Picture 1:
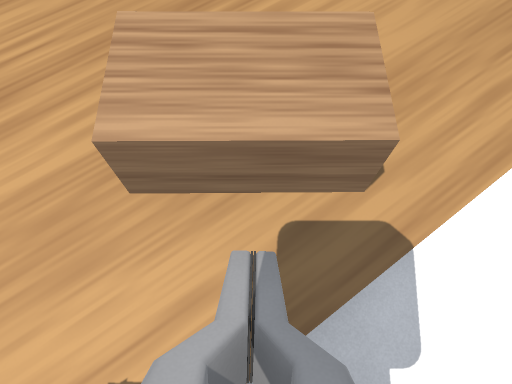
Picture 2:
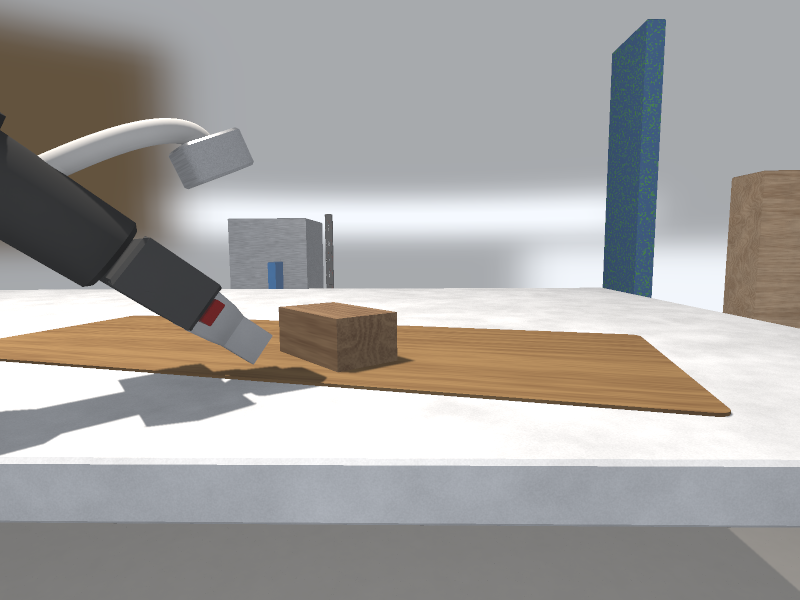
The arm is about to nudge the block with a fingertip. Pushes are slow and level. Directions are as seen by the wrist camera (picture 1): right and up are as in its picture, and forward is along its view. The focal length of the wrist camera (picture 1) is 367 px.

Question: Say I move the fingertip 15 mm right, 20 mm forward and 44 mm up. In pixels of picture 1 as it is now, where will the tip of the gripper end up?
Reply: (297, 139)

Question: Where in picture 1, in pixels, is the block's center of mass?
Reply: (247, 106)

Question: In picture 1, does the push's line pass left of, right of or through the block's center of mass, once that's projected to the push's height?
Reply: Right of it

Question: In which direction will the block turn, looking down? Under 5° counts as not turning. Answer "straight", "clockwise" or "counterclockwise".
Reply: counterclockwise

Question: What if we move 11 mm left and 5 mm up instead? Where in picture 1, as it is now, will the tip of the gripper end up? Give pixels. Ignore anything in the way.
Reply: (214, 266)
